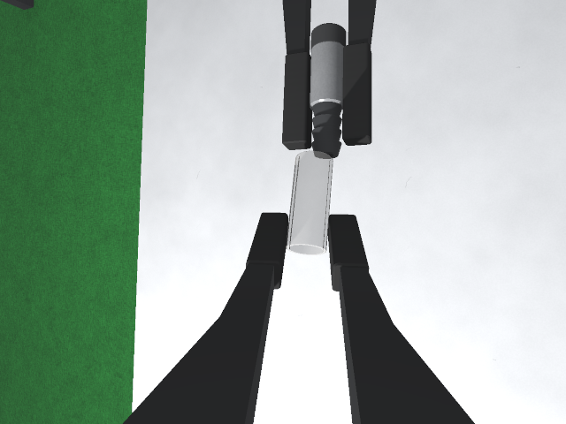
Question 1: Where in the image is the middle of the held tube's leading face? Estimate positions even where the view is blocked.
(314,159)

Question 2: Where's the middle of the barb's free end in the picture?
(326,155)

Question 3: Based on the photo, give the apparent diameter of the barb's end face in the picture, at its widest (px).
24

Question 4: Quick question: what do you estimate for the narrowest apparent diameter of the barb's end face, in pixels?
7

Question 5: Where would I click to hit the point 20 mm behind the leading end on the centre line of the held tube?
(309,209)

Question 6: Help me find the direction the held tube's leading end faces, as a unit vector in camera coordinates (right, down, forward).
[0.10, -0.93, 0.34]

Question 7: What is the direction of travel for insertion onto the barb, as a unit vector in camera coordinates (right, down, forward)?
[0.03, -0.98, 0.17]

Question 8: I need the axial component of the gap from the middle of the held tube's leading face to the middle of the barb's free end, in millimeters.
2

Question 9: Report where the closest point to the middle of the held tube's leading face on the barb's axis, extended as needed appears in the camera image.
(326,160)

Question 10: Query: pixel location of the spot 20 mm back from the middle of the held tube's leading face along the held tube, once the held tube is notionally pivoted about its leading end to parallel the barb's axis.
(313,212)

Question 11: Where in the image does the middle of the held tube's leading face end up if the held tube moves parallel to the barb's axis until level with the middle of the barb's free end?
(314,154)

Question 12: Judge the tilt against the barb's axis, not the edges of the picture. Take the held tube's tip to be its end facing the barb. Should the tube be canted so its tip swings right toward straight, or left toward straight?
Left

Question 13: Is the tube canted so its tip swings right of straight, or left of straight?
Right

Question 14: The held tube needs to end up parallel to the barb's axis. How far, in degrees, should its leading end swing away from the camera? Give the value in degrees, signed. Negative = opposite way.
-11

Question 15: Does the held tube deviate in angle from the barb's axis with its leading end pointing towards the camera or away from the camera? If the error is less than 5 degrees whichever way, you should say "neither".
away
